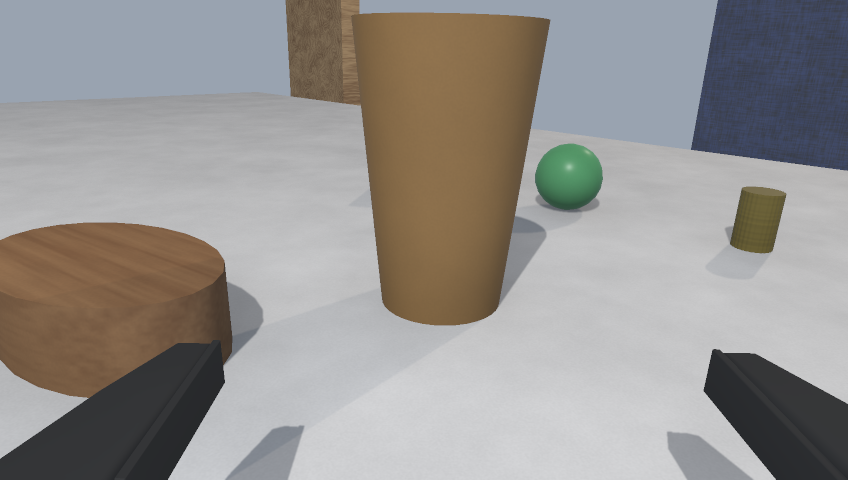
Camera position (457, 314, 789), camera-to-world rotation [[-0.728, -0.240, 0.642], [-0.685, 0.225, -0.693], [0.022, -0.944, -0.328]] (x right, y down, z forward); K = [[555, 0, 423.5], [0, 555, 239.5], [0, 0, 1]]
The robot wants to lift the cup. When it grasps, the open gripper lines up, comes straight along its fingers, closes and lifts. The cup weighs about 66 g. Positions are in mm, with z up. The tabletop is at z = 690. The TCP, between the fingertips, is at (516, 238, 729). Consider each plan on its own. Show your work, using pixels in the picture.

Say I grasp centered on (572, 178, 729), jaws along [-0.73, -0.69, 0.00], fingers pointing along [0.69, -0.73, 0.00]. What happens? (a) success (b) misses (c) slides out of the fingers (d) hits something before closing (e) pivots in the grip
Open fingertips: (305, 231) and (589, 236)
Their height above the table: 39 mm
Way in: clear.
Between the pads: nothing. They close 5 mm short of it.
Answer: b

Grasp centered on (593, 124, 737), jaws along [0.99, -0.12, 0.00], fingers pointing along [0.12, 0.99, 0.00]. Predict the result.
Open fingertips: (423, 159) and (594, 201)
Their height above the table: 47 mm
Way in: a finger hits the ball at (573, 143).
Answer: A finger hits the ball on the way in.
